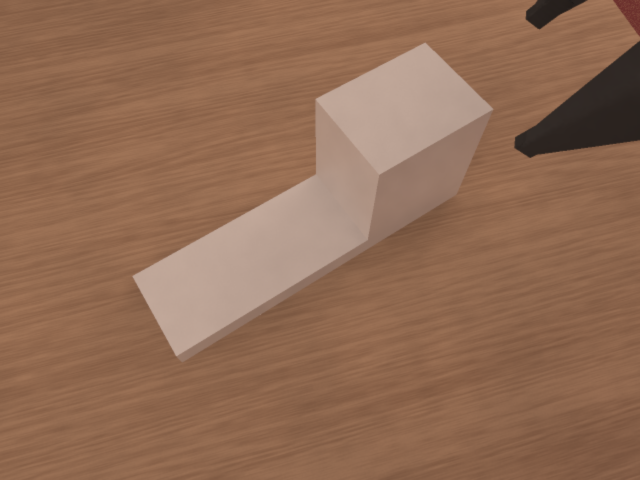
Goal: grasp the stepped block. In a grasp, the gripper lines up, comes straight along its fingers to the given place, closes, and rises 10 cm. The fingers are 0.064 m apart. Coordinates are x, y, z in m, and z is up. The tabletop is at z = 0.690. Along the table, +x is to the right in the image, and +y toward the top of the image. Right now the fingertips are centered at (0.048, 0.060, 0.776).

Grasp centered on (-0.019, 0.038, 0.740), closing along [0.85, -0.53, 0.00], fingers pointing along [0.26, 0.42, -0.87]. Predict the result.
It slips out as the fingers close.
